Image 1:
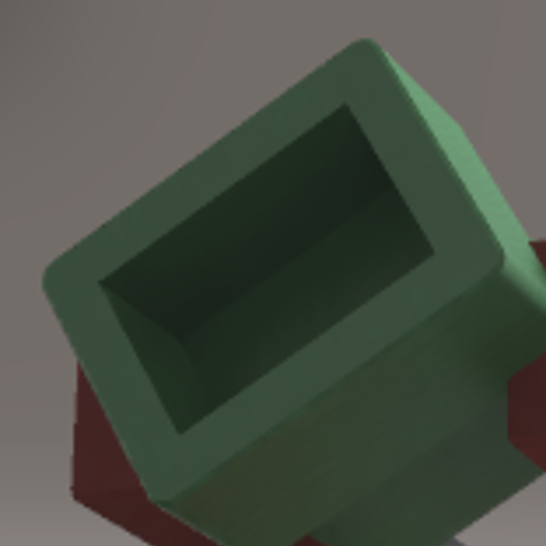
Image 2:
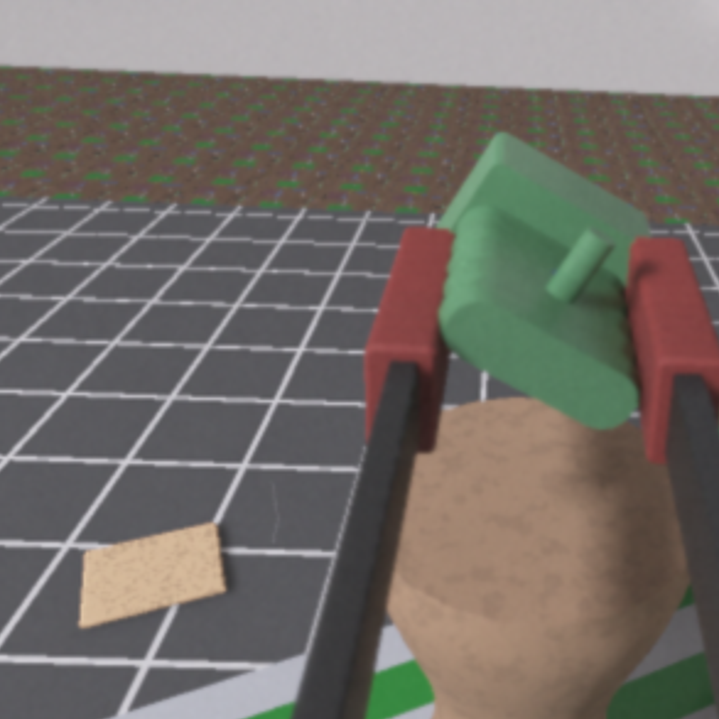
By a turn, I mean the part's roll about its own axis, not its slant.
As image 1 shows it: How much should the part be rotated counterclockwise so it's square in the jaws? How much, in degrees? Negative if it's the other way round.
-29
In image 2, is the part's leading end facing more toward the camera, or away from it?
Away
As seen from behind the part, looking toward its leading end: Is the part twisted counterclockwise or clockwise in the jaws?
Clockwise
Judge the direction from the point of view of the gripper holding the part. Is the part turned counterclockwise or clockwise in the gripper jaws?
Clockwise
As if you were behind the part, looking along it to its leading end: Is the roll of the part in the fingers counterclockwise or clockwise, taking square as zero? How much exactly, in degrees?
Clockwise, 29°
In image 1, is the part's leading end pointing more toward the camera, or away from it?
Toward
